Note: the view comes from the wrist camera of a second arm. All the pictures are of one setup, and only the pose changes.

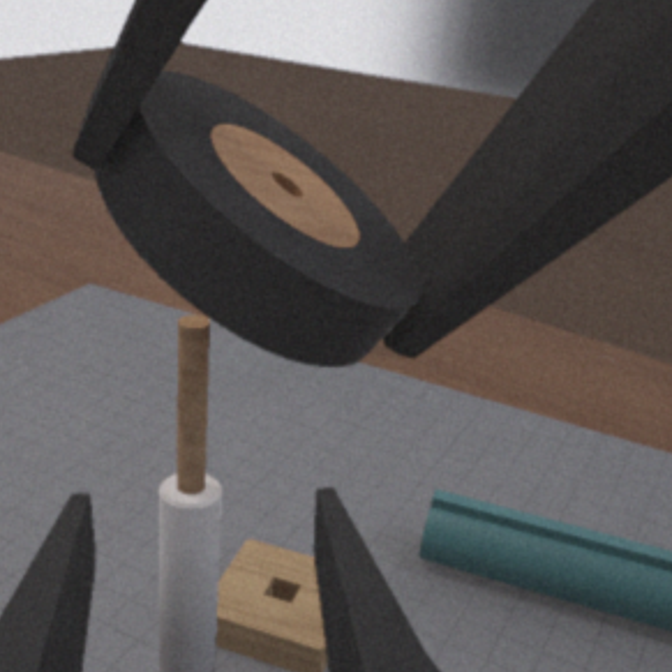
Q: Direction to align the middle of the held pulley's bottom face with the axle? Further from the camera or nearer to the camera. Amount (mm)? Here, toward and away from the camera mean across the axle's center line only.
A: 4.6 mm further
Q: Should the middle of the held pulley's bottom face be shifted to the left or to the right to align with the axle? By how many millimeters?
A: 5.5 mm left
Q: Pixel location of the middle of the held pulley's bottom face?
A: [237, 249]
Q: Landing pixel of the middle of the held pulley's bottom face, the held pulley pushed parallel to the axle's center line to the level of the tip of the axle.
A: [234, 336]
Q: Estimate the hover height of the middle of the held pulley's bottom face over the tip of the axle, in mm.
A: 12.4

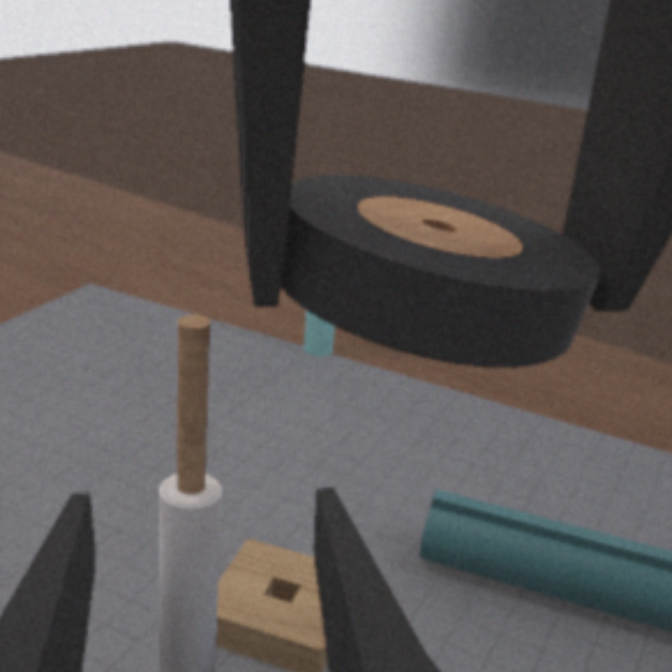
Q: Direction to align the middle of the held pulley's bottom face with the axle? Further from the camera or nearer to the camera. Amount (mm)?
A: 5.0 mm nearer
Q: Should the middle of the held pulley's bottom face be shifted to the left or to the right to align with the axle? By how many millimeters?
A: 30.6 mm left
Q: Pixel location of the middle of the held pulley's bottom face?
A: [416, 298]
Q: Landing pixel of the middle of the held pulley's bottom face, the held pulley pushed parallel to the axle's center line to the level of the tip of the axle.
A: [413, 324]
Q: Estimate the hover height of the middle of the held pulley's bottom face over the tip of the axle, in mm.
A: 3.9

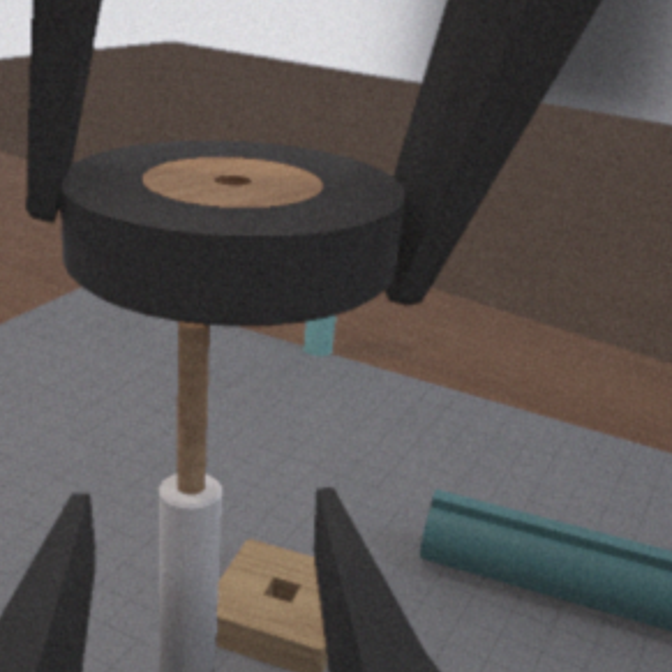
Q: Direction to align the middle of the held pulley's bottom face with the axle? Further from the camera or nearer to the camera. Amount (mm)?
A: 3.7 mm further
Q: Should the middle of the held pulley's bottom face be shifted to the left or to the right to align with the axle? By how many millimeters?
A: 4.5 mm left
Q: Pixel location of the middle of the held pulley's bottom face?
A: [229, 261]
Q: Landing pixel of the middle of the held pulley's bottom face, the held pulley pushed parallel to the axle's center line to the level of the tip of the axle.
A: [226, 333]
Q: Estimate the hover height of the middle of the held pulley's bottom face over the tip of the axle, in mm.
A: 10.3

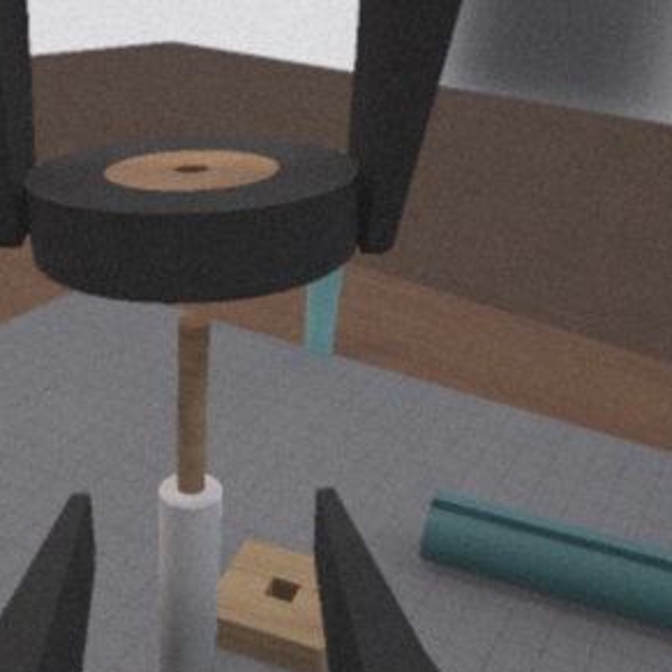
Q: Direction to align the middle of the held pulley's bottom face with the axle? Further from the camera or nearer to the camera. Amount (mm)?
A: 0.1 mm nearer
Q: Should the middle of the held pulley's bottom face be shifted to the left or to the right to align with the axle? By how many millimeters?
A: 0.0 mm
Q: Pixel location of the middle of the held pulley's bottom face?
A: [195, 249]
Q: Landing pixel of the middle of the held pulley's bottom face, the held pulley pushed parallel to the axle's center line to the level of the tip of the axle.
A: [194, 321]
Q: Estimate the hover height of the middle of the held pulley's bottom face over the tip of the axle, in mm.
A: 10.5

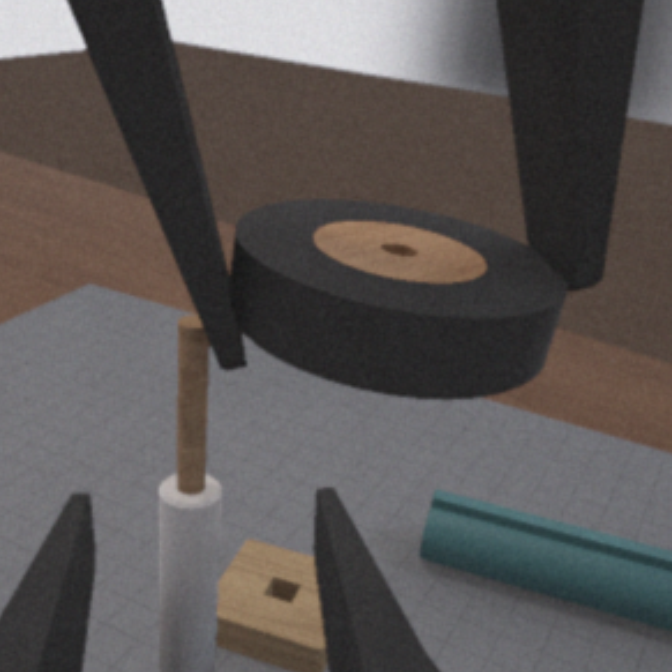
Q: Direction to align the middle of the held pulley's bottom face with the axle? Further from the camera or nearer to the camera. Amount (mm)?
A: 2.1 mm further
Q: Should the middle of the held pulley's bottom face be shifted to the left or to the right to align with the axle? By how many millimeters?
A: 25.8 mm left
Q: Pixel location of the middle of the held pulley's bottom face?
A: [382, 325]
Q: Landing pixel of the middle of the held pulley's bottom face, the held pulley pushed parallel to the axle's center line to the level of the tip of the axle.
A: [380, 340]
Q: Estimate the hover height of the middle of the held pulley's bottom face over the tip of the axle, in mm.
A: 2.3
